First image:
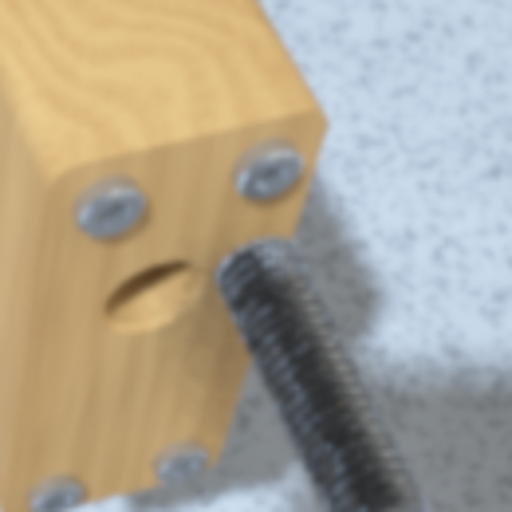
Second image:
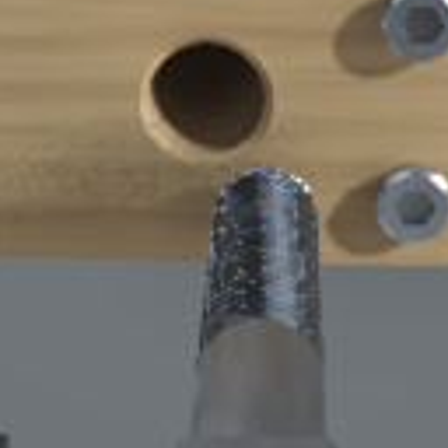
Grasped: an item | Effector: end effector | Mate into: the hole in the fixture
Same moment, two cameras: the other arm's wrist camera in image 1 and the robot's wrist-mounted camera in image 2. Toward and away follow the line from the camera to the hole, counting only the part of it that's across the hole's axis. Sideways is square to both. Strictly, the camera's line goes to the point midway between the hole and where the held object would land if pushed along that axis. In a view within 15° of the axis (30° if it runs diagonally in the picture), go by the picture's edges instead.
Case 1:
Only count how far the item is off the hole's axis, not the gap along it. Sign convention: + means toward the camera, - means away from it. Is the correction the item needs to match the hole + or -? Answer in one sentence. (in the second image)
The correction is +.
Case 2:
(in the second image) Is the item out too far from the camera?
Yes
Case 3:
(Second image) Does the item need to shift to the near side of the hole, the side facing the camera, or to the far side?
near
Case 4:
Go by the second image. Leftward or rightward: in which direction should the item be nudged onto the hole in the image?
Leftward
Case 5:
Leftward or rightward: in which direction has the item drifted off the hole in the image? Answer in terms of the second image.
Rightward
